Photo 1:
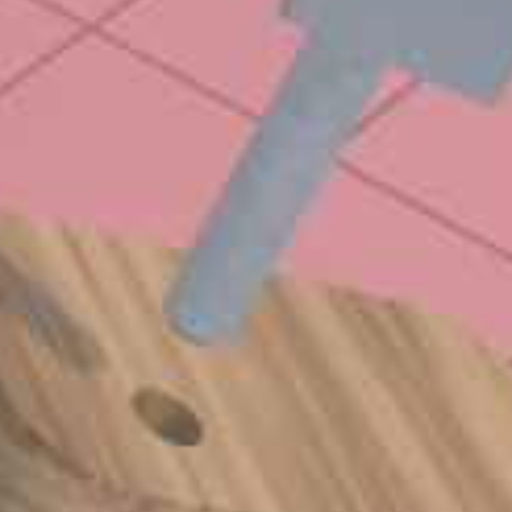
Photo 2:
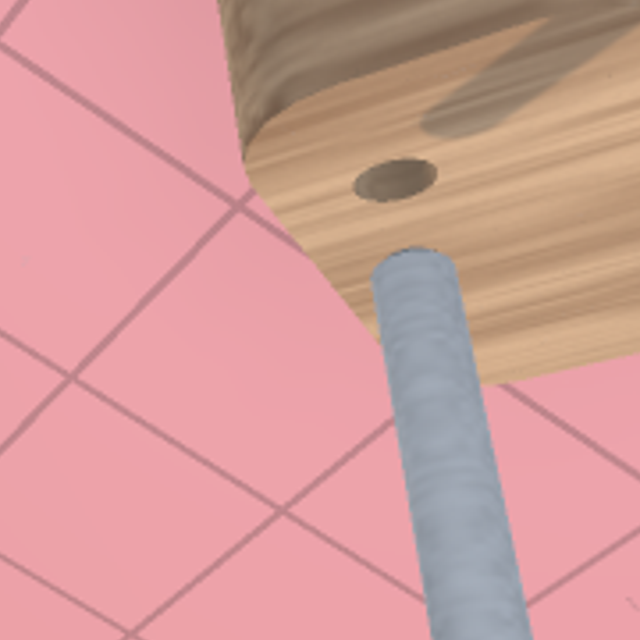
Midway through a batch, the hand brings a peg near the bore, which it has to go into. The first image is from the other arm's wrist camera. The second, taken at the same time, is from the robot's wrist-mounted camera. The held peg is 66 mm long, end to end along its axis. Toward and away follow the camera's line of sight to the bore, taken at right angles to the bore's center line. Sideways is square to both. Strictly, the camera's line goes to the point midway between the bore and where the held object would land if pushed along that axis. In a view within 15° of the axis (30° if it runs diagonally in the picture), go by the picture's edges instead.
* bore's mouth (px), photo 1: (166, 417)
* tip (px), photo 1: (192, 326)
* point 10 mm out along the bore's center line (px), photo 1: (225, 337)
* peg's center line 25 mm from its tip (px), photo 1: (318, 100)
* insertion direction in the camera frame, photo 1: [-0.46, 0.72, 0.52]
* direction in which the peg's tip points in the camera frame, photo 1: [-0.35, 0.74, 0.57]
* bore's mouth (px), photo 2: (395, 180)
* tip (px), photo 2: (410, 263)
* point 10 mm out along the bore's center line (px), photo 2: (416, 280)
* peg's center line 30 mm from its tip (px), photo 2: (474, 601)
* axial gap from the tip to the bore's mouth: 10.1 mm
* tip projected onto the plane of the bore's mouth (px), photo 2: (389, 161)
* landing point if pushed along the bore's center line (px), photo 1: (133, 407)

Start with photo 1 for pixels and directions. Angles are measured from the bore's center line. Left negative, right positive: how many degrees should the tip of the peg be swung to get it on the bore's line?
-6°

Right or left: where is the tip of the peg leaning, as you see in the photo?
right

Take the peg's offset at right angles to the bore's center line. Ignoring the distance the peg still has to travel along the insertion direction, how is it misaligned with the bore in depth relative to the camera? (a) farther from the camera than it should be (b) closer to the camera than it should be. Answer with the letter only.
b

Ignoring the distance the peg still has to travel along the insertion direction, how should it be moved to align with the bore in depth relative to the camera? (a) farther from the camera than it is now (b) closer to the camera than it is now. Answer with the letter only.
a

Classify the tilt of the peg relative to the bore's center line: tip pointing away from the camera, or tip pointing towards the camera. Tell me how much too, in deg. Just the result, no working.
away, 5°

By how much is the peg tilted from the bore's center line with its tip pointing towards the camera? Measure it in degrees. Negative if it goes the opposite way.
-5
